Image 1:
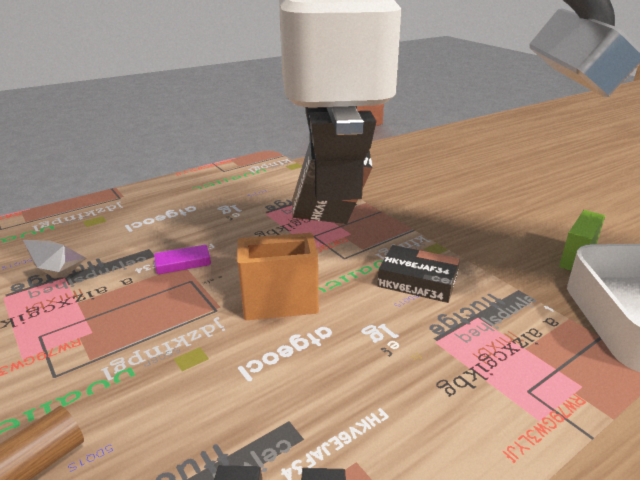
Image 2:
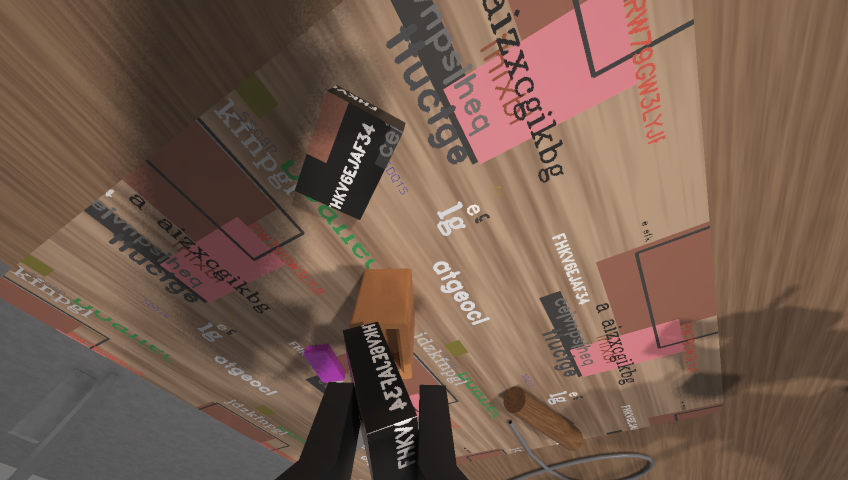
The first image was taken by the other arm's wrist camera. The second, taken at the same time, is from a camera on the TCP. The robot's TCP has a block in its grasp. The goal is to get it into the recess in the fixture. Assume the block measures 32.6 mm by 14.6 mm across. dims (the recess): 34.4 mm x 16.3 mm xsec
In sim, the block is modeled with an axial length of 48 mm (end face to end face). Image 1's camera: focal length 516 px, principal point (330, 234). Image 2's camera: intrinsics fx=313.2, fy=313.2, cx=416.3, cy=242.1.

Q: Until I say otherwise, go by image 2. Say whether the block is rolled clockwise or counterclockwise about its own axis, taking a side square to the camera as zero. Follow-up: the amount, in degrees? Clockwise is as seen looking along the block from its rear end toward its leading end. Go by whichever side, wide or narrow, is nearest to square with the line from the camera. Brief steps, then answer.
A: Across its leading end, its midline runs from (347, 361) to (381, 352)
Square to the camera, that would run from (348, 363) to (381, 350)
So it's rolled about 7° clockwise
=> Clockwise, 7°
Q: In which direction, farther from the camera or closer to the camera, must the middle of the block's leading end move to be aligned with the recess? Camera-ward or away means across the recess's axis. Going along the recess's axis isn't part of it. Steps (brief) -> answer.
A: Image 2: leading end at (364, 356), recess at (383, 353)
Image 1: leading end at (319, 211), recess at (276, 247)
Let g be the gap along the axis, d the offset away from image 2's camera, and s the offset to the right in image 2
s ≈ -8.2 mm
In image 2 it looks 2.4 mm out along the axis: 0.81 g + 0.58 d + 0.02 s = 2.4
In image 1 it looks 26.2 mm across the axis (right is positive): -0.98 d - 0.19 s = 26.2
Solving: g = 21.2 mm, d = -25.1 mm
=> Farther
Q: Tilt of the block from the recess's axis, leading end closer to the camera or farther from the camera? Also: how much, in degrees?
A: Farther, 17°
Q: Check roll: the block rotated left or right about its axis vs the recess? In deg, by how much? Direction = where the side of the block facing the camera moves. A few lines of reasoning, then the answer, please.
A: Across its leading end, its midline runs from (347, 361) to (381, 352)
Matched to the recess, that would run from (347, 362) to (381, 351)
So it's rolled about 2° right
=> Right, 2°
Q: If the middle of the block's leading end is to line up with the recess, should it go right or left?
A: Right
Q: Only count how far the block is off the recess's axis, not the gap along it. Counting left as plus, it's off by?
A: 8.2 mm
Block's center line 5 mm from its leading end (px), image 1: (321, 206)
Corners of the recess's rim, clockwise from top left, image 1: (247, 242), (303, 238), (306, 252), (248, 256)
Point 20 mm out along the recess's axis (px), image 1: (275, 218)
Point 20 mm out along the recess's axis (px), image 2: (377, 389)
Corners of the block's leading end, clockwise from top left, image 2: (342, 330), (377, 321), (384, 380), (352, 390)
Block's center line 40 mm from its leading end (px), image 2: (389, 440)
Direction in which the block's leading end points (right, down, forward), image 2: [-0.34, -0.34, 0.87]
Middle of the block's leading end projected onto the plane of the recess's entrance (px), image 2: (372, 319)
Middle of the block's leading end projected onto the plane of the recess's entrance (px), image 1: (319, 241)
